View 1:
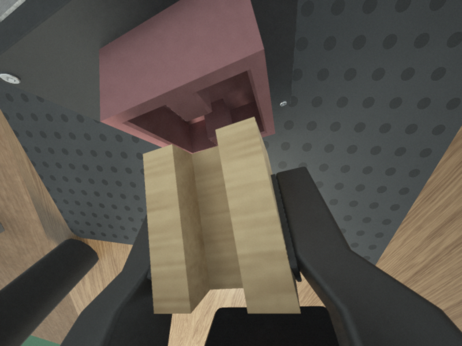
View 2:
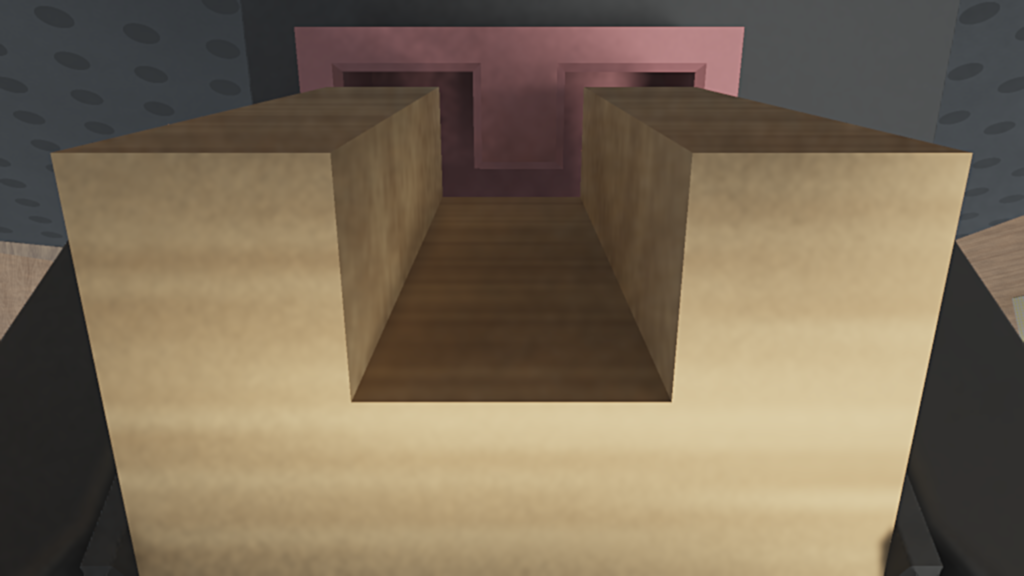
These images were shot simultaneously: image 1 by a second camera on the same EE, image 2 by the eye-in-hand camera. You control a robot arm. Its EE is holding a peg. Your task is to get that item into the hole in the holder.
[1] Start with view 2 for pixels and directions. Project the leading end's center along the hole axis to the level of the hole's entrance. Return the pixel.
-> [511, 237]

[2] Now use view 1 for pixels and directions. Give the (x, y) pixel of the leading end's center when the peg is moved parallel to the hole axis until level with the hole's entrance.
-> [212, 129]

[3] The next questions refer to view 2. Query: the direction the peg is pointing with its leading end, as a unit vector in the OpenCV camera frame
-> [0.00, -0.33, 0.95]

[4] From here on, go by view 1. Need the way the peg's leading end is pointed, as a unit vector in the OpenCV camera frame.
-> [-0.18, -0.96, 0.21]

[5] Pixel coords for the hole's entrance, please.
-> [210, 129]

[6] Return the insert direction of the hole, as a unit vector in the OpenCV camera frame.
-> [-0.18, -0.96, 0.21]

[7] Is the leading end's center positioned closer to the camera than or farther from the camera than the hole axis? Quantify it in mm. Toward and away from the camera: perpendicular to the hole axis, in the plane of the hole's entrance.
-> 0.5 mm farther

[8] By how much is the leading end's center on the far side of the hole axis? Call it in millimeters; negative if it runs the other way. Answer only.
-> 0.5

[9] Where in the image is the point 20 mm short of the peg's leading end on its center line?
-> [225, 202]

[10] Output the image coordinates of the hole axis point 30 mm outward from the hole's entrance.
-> [222, 199]

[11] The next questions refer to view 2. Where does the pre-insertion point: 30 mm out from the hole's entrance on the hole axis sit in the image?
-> [520, 335]

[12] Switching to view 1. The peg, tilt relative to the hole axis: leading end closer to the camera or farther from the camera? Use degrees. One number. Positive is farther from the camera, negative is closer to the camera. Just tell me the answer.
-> 0

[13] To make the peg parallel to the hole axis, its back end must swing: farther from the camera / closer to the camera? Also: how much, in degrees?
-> 0°

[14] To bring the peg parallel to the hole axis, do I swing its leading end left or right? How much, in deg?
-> 0°

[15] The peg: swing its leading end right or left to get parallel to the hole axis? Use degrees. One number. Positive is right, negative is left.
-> 0

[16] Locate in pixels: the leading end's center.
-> [217, 153]

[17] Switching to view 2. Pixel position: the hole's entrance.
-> [518, 244]

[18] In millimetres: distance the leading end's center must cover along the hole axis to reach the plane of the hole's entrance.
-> 11.1 mm

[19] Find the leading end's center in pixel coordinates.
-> [511, 262]

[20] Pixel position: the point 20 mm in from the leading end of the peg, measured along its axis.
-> [511, 331]

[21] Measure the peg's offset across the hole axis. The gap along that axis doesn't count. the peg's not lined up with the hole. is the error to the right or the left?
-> to the left
